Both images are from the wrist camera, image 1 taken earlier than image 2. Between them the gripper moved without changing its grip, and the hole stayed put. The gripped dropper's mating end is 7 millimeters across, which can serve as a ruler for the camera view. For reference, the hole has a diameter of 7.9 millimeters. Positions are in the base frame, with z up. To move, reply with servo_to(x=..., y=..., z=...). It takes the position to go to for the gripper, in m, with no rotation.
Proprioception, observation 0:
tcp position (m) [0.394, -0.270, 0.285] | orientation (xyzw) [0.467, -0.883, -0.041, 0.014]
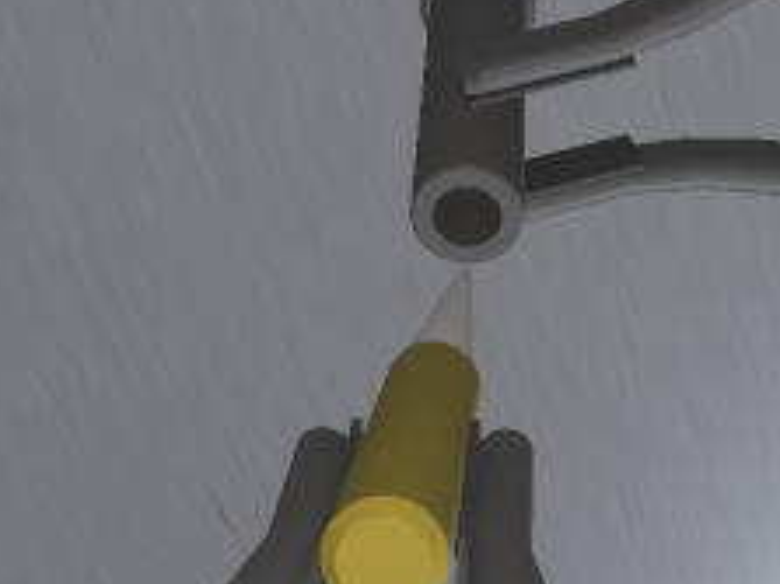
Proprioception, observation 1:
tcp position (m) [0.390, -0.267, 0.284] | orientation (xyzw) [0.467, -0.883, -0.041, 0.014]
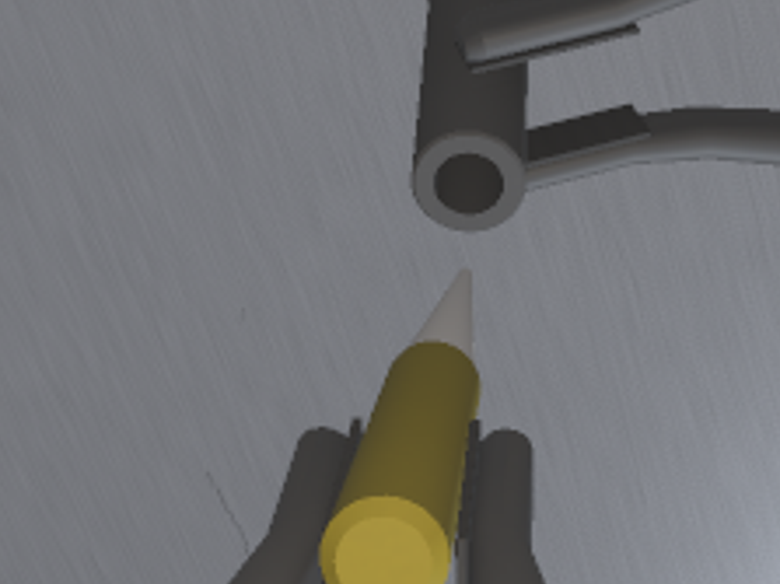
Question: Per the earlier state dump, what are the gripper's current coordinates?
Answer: [0.390, -0.267, 0.284]

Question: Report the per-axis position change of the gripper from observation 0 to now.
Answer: [-0.004, 0.003, -0.001]

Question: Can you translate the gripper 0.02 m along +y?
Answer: servo_to(x=0.390, y=-0.247, z=0.284)
